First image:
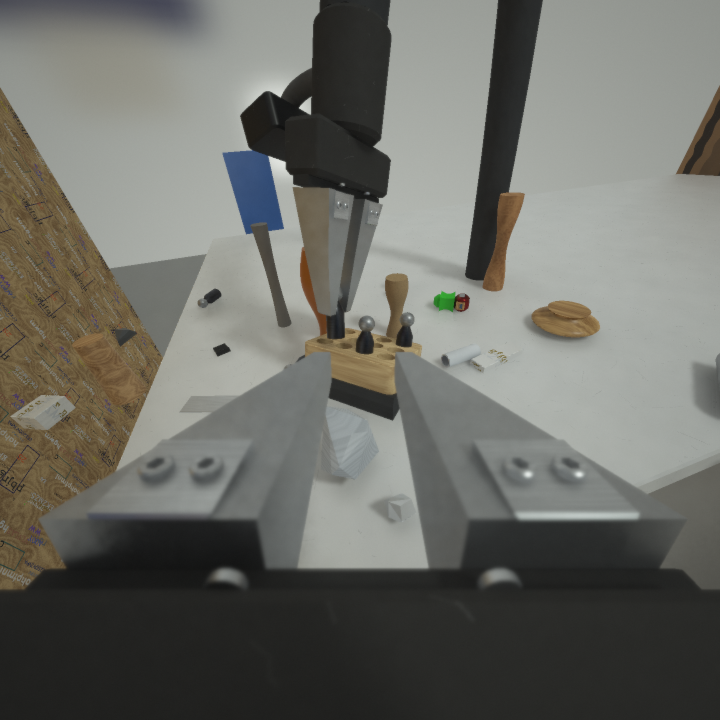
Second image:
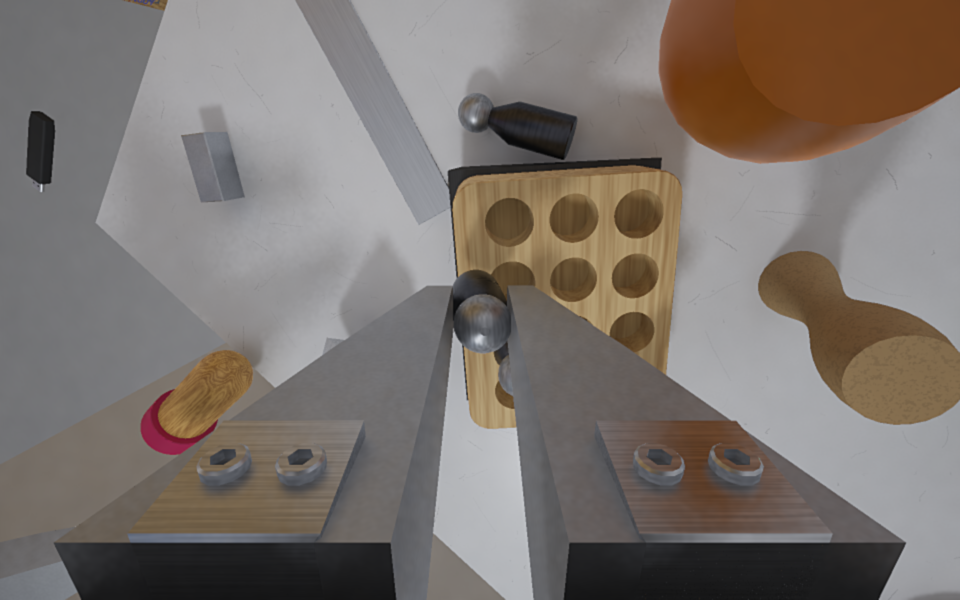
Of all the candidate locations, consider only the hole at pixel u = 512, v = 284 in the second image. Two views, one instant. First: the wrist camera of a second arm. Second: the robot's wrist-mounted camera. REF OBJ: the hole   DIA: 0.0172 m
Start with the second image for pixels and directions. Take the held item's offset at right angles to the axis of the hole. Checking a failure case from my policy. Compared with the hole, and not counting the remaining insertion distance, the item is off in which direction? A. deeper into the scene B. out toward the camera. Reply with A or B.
B
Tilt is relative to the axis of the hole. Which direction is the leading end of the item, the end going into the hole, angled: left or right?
left
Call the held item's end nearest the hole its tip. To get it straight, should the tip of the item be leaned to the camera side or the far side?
Lean it 8° to the camera side.
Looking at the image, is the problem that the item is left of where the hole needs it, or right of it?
It's left of it.
